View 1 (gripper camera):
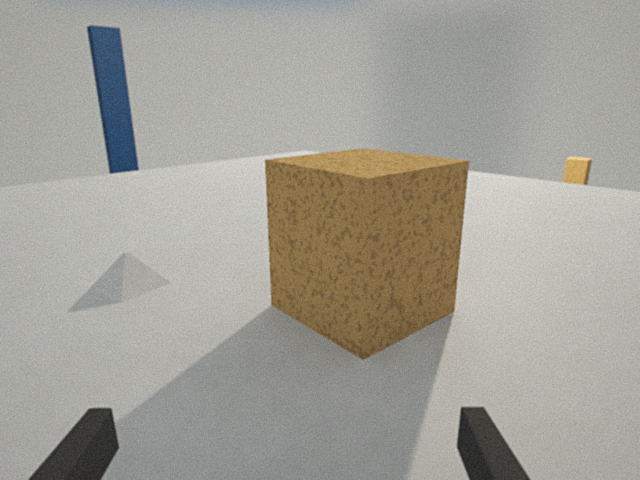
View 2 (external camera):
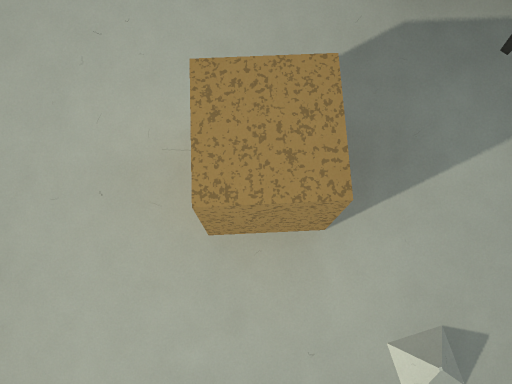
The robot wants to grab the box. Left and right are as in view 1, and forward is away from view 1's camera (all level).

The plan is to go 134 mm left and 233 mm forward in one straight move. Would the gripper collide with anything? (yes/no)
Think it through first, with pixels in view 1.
Path of the gripper's tip: [286, 428] to [135, 214]
Height above the table: 50 mm to 50 mm
Nothing is in the way.
Answer: no
